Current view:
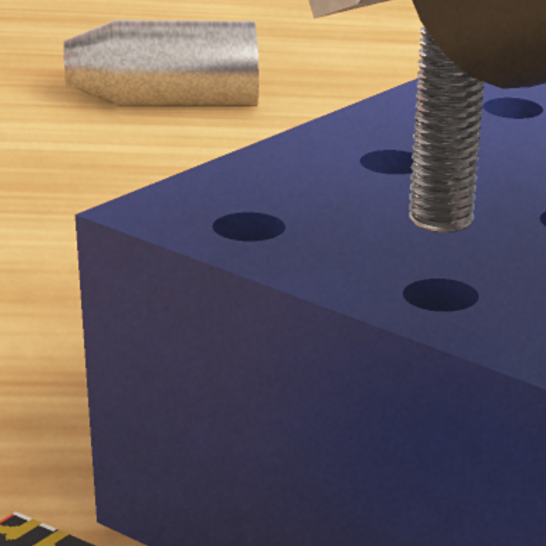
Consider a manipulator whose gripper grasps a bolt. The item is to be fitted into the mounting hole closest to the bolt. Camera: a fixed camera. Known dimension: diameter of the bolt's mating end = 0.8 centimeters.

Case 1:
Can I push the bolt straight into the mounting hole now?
Yes. It's lined up and straight, so slide it straight in.

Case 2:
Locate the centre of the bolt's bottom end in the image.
(440, 219)

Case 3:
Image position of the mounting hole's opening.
(440, 294)

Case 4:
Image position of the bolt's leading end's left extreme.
(409, 217)

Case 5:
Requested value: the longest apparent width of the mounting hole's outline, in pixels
76 px

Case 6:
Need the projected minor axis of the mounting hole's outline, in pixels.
33 px

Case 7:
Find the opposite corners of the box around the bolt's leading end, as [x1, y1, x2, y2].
[409, 206, 472, 233]

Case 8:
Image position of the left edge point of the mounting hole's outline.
(402, 292)

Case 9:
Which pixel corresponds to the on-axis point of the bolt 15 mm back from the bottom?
(449, 101)

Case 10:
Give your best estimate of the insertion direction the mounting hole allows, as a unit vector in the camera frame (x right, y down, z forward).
[-0.08, 0.85, 0.51]

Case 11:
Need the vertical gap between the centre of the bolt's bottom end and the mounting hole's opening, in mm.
10 mm

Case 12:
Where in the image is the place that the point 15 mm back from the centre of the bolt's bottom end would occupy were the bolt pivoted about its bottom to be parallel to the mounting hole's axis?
(445, 100)

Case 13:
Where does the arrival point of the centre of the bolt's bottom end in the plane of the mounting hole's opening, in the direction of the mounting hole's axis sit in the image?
(438, 293)
